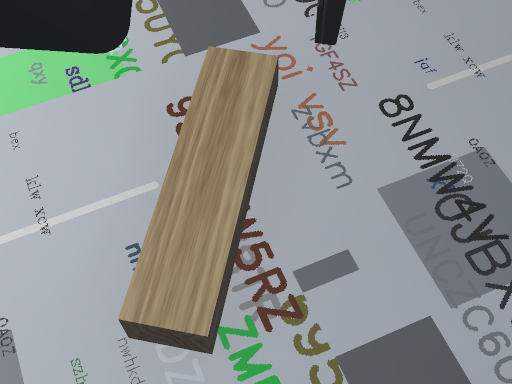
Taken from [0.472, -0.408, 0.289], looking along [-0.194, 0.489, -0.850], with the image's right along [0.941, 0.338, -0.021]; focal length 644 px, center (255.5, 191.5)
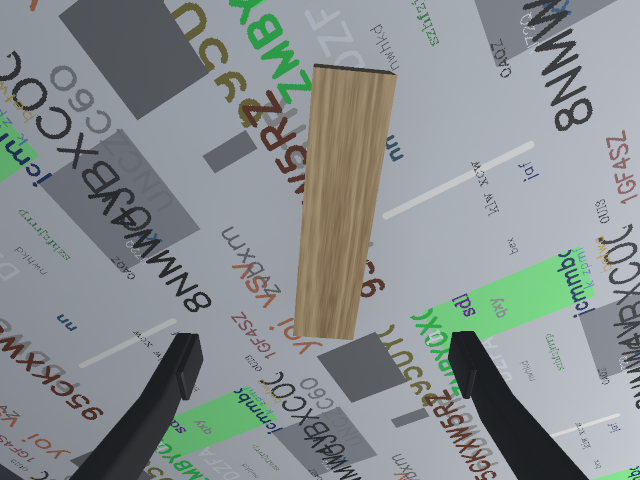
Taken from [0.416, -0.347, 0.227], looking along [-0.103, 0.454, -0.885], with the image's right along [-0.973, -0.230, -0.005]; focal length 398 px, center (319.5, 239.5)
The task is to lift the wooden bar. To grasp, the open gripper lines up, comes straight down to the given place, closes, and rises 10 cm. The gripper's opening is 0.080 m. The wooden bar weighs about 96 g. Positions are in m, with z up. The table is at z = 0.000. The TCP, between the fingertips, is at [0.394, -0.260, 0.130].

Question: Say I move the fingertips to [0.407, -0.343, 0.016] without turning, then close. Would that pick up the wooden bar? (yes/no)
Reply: no

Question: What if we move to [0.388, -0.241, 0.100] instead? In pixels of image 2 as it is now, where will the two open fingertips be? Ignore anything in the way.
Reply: [233, 331] and [427, 330]

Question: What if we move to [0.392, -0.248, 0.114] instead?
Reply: [216, 339] and [432, 338]

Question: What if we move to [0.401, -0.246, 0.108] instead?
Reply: [196, 329] and [404, 328]
